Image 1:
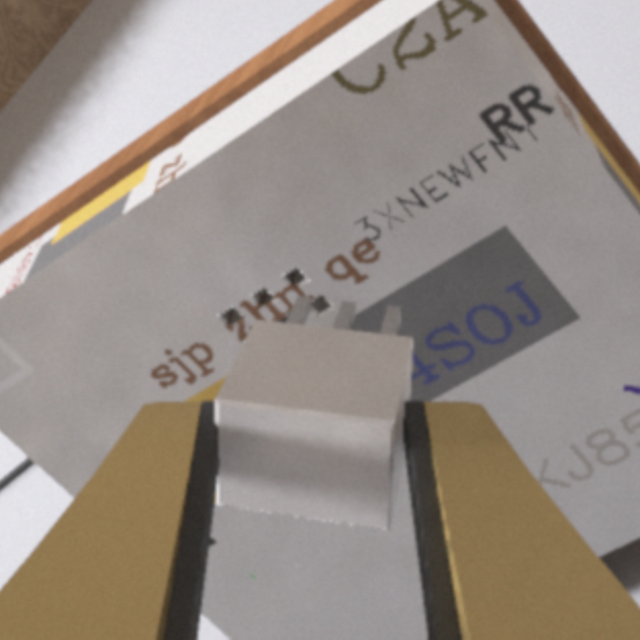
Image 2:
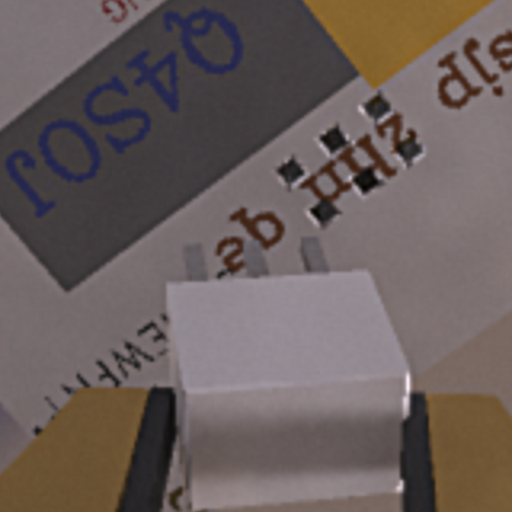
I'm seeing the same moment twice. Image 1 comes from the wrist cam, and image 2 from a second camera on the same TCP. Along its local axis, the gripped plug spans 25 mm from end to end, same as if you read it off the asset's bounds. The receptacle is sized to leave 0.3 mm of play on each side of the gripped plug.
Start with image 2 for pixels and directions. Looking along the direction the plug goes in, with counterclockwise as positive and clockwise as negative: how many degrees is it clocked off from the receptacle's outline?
-38°

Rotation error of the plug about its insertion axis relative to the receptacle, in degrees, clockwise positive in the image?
+38

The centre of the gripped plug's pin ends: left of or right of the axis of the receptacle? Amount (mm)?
10 mm left

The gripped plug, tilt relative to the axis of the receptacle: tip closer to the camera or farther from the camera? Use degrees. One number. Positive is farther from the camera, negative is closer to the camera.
-9

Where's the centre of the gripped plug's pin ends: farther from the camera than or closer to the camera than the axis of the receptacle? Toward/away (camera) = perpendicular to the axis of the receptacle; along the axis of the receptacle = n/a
Farther

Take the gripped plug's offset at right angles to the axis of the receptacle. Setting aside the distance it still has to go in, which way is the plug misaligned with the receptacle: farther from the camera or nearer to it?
Farther
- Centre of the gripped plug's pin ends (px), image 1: [348, 328]
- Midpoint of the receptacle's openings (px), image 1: [275, 312]
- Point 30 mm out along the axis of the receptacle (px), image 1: [252, 499]
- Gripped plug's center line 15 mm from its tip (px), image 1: [323, 402]
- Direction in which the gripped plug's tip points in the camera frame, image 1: [0.19, -0.25, 0.95]
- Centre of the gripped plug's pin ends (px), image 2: [251, 273]
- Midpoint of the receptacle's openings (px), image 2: [350, 161]
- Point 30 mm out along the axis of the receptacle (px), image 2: [370, 276]
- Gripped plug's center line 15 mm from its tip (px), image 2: [276, 367]
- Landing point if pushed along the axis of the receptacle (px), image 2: [253, 230]
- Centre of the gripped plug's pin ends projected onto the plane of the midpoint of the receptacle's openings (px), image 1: [350, 268]
